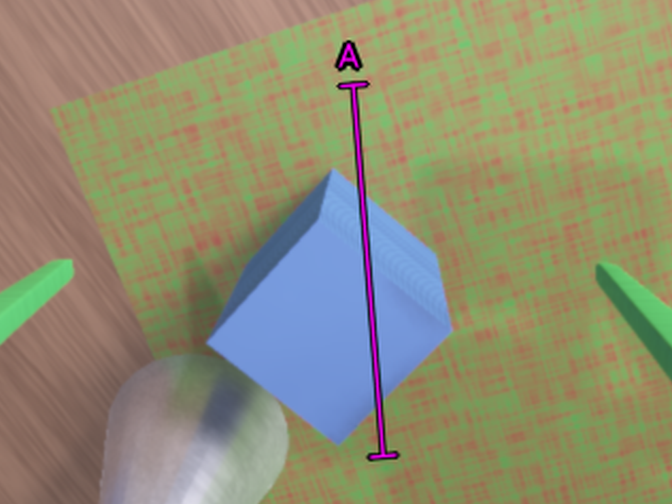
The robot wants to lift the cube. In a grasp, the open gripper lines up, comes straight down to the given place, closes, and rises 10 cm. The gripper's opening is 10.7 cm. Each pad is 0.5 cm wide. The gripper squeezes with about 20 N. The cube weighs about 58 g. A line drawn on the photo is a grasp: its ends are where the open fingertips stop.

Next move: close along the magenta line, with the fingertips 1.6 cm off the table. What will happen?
It slips out as the fingers close.
